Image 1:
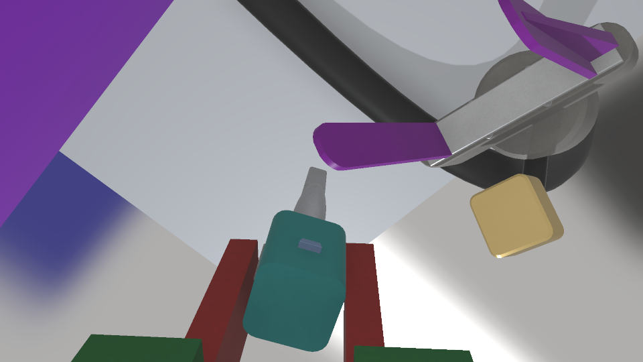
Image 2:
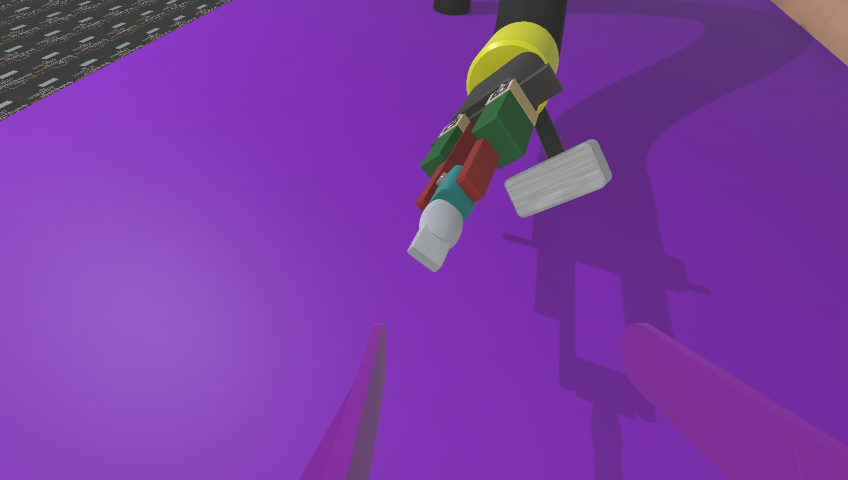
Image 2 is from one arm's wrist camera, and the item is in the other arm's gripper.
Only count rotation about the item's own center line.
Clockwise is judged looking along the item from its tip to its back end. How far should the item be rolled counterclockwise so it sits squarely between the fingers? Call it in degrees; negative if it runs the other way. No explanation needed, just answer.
-16
